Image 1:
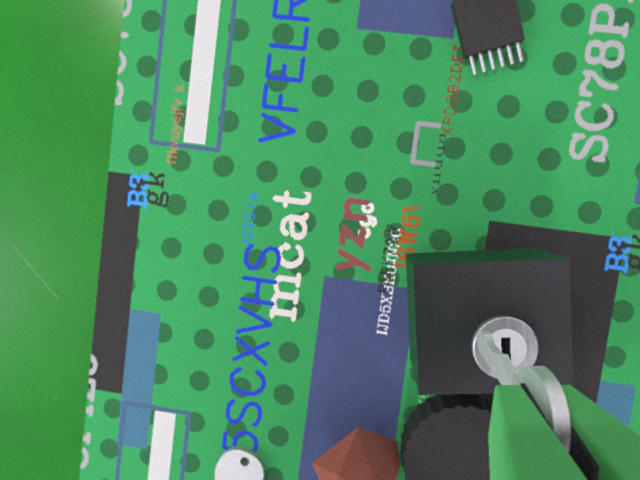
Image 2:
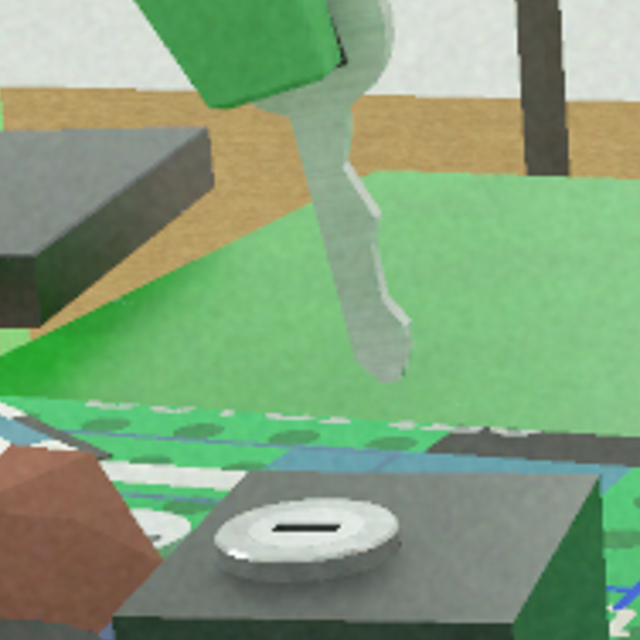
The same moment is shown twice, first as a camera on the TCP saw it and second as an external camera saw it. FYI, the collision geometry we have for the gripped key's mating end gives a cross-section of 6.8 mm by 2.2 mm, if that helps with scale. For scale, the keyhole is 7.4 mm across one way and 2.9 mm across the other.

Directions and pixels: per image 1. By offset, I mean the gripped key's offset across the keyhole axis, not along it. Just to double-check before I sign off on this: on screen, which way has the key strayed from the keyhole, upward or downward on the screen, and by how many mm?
Upward, 7.6 mm
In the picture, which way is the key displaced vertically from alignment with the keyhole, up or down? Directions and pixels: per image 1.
Up
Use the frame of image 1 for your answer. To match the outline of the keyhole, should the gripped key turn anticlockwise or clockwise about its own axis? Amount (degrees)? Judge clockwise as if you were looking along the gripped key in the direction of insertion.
Anticlockwise, 4 degrees
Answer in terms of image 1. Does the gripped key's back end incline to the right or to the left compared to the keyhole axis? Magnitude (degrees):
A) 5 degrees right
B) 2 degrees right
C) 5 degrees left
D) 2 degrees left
A
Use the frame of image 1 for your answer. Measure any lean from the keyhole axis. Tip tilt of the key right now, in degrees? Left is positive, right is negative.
+5°
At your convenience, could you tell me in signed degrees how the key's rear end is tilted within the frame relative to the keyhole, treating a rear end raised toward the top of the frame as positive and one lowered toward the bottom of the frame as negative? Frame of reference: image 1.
-9°
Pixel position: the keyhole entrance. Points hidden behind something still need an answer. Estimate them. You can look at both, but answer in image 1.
(505, 348)
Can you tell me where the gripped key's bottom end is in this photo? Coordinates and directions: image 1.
(480, 335)
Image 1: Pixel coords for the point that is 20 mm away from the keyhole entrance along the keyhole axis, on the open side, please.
(525, 369)
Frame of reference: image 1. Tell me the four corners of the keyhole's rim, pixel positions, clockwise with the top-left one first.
(500, 337), (510, 337), (510, 360), (501, 360)
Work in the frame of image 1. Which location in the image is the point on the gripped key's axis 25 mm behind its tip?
(511, 378)
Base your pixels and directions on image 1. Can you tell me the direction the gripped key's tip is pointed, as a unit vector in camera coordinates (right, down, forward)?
[0.00, -0.22, 0.98]
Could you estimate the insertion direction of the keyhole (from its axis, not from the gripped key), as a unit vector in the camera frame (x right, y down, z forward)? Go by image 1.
[0.09, -0.07, 0.99]
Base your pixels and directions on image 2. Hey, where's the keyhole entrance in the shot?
(306, 527)
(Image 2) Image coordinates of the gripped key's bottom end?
(393, 378)
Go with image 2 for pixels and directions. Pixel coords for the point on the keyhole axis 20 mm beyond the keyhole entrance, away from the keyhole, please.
(290, 352)
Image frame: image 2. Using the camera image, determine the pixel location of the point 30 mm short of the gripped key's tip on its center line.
(324, 121)
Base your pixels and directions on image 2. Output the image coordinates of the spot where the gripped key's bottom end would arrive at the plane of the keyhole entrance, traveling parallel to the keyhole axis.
(402, 497)
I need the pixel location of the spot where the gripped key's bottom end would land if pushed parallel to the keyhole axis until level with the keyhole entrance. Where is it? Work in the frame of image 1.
(470, 324)
